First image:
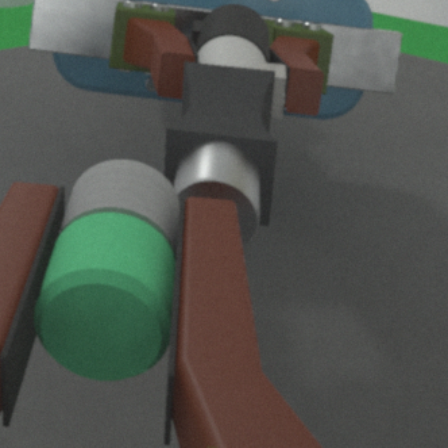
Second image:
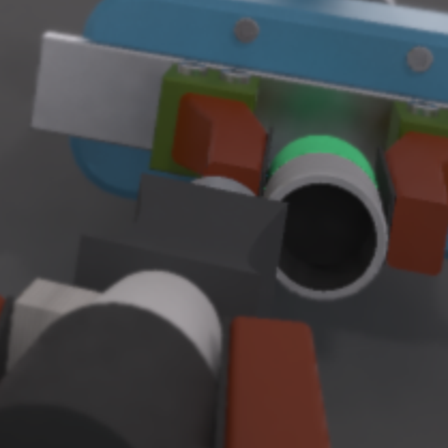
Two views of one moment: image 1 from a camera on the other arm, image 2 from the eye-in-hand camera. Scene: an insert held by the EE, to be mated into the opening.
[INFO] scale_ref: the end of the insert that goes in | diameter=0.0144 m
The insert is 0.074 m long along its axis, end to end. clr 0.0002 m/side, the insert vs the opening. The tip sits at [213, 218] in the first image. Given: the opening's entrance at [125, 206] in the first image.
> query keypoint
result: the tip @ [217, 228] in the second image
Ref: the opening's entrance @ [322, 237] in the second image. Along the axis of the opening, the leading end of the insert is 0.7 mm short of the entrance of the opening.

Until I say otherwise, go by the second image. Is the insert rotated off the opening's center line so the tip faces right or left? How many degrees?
Right, 4°
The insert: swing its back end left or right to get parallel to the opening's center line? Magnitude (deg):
Right, 4°
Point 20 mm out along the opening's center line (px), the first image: [138, 137]
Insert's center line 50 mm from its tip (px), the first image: [229, 77]
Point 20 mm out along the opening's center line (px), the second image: [323, 289]
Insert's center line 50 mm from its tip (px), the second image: [129, 385]
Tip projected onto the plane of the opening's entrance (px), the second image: [217, 226]
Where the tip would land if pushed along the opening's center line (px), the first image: [213, 220]
